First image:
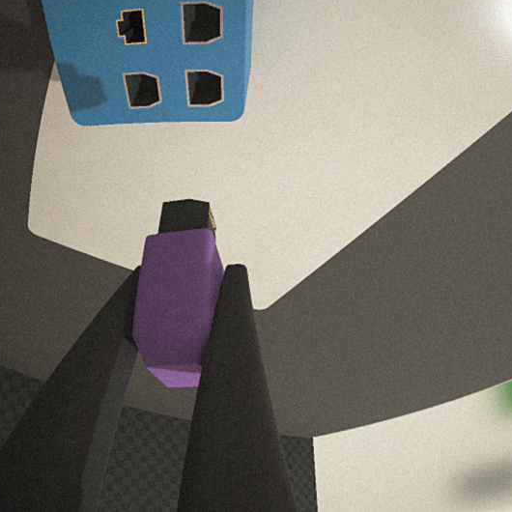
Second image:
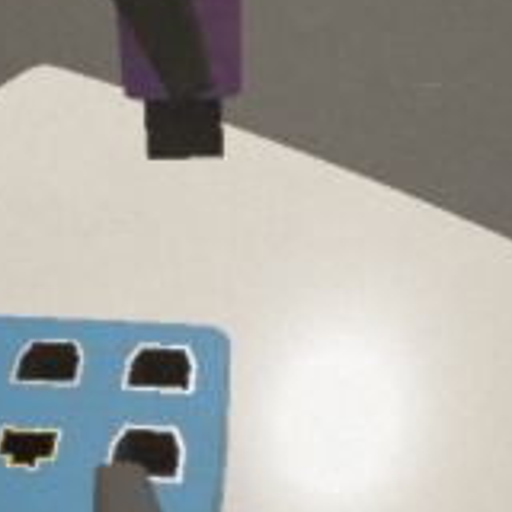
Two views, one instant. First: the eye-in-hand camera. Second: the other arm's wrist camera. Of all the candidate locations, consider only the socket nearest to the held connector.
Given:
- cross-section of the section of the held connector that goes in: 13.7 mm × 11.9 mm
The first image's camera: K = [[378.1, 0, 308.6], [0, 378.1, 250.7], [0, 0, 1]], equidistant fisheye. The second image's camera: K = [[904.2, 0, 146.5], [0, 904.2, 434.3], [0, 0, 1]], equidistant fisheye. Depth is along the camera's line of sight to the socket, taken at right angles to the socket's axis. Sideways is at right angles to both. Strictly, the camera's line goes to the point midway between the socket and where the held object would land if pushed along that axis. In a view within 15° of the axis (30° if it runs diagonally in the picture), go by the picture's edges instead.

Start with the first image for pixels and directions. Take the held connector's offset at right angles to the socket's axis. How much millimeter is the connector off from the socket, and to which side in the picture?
6 mm to the right

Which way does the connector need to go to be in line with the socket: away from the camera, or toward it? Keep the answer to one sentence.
It needs to go toward the camera.

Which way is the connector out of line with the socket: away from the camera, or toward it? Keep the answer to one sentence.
It is out of line away from the camera.

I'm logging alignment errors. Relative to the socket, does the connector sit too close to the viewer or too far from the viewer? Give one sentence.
It sits too far from the viewer.

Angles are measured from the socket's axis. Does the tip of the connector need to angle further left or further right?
Further right

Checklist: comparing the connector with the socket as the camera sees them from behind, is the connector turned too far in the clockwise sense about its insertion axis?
No

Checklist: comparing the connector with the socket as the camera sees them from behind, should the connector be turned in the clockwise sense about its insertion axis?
Yes

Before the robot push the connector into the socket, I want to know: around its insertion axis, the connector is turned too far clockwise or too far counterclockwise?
Too far counterclockwise
